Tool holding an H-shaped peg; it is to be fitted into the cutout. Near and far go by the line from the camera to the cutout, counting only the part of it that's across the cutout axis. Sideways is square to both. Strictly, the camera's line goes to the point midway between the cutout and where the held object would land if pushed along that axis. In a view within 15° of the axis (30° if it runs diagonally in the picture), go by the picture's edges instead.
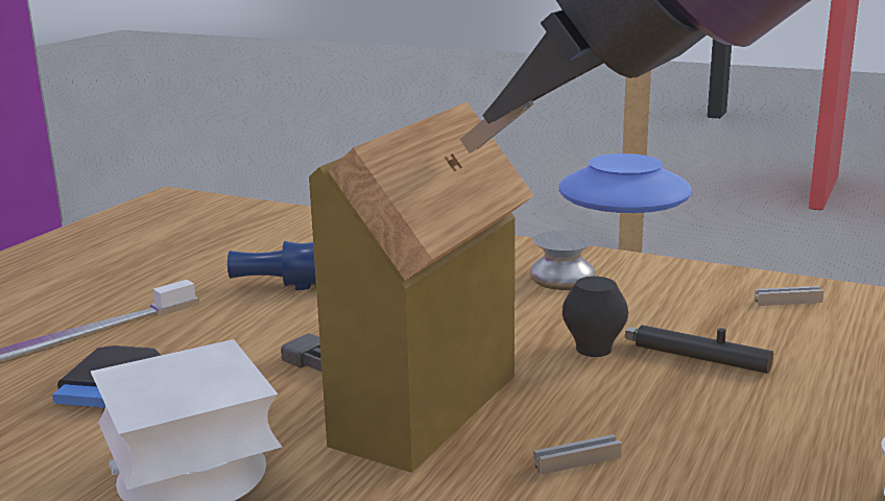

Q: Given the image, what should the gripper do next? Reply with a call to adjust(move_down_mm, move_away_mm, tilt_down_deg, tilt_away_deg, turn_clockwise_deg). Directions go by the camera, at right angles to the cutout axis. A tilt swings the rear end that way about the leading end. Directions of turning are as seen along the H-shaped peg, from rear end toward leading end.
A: adjust(1.7, -0.4, 0, 12, 0)
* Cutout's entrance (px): [453, 162]
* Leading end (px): [469, 144]
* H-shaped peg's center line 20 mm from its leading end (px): [497, 120]
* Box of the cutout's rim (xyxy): [444, 153, 461, 171]
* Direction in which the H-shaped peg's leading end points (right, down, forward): [-0.55, 0.39, 0.74]
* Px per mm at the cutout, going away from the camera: 1.3
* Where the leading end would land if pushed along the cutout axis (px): [451, 159]
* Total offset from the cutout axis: 1.8 mm
